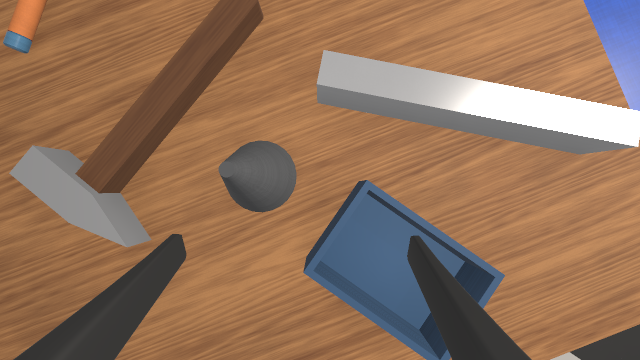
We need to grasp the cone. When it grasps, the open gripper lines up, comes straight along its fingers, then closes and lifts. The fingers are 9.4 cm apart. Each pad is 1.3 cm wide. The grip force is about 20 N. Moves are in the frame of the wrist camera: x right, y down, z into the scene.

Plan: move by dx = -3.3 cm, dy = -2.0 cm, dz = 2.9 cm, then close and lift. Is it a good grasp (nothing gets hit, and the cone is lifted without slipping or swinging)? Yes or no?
No

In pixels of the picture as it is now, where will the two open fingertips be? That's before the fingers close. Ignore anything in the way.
[152, 193] and [327, 195]

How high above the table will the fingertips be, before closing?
3.8 cm

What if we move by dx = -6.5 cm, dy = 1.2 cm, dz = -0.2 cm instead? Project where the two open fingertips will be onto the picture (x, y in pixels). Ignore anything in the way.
[24, 274] and [252, 276]

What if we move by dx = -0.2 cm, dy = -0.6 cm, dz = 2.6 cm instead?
[206, 220] and [386, 221]

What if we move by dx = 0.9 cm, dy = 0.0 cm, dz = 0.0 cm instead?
[206, 244] and [430, 246]

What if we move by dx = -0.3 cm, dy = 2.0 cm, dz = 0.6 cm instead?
[184, 286] and [395, 288]

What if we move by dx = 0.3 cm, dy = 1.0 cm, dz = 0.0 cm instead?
[191, 268] and [416, 270]

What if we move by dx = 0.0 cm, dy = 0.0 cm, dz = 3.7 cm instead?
[220, 227] and [385, 229]

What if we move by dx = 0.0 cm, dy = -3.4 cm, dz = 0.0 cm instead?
[184, 164] and [408, 165]
